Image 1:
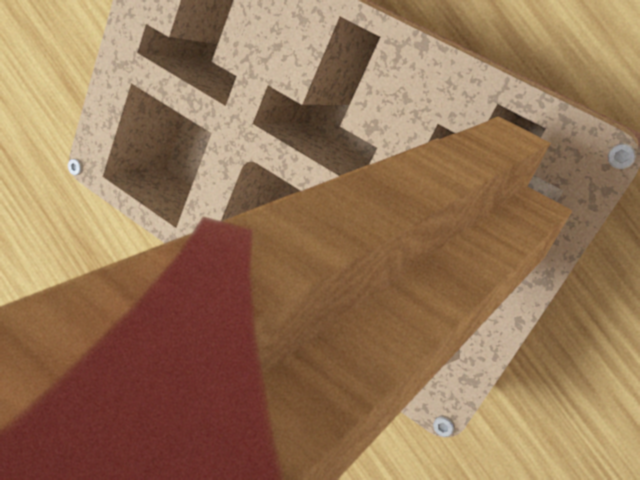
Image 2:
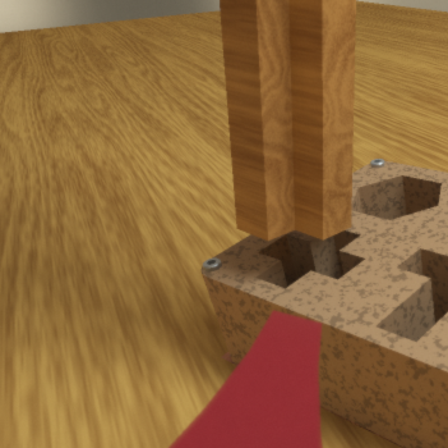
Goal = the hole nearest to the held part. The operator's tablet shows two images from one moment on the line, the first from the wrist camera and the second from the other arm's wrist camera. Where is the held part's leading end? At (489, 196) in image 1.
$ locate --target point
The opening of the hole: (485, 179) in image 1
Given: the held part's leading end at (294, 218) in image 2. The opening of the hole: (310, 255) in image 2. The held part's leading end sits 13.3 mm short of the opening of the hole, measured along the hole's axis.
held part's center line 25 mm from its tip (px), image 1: (451, 221)
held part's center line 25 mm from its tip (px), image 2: (292, 146)
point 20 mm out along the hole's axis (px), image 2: (298, 204)
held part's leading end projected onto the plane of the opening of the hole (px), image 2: (301, 251)
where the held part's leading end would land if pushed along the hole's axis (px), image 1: (499, 190)

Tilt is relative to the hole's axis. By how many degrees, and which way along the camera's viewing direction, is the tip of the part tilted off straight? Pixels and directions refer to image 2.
3° toward the camera

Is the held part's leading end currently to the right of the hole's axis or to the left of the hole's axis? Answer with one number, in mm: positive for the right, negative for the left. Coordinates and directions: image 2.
-2.6

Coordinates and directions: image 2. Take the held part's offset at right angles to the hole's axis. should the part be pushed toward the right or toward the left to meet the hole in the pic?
toward the right

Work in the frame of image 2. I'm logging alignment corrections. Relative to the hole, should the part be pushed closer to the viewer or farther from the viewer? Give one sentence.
It should be pushed closer to the viewer.

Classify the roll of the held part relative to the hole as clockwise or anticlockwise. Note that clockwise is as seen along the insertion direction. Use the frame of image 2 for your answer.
anticlockwise

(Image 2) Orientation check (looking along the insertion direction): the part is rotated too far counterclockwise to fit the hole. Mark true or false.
True

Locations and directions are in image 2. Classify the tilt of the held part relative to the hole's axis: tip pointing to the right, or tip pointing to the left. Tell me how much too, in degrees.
11° left

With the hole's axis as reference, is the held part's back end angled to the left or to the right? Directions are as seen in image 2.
right

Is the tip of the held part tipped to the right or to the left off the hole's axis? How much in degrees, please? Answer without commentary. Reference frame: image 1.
8° right

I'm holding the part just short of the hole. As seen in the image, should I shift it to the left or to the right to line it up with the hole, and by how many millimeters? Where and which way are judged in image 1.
To the left, 4.2 mm

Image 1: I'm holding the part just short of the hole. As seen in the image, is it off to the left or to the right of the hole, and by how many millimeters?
To the right, 4.2 mm

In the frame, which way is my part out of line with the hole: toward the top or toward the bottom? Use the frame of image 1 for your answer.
bottom

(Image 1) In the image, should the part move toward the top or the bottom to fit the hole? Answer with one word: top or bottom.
top
